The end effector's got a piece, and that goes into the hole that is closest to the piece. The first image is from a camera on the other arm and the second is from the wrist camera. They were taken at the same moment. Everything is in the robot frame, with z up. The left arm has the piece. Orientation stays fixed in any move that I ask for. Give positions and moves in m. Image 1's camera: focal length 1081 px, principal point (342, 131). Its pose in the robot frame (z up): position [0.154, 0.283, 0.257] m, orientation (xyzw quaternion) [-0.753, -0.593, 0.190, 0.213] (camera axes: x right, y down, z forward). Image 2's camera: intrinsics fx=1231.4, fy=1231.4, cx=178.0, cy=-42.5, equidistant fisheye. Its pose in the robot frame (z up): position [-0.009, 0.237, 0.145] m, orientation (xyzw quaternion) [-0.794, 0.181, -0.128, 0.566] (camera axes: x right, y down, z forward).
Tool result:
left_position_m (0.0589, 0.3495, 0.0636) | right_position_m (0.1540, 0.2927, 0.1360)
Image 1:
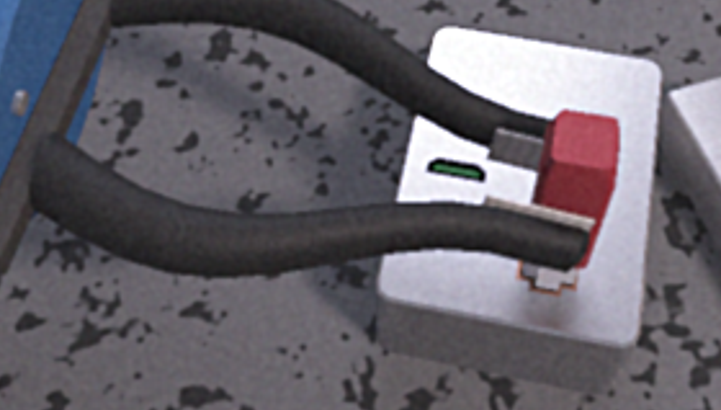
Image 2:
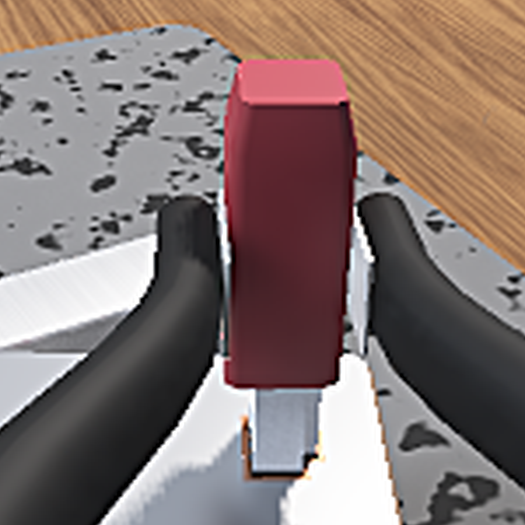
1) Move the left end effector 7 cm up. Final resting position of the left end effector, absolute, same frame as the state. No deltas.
(0.0589, 0.3495, 0.1336)
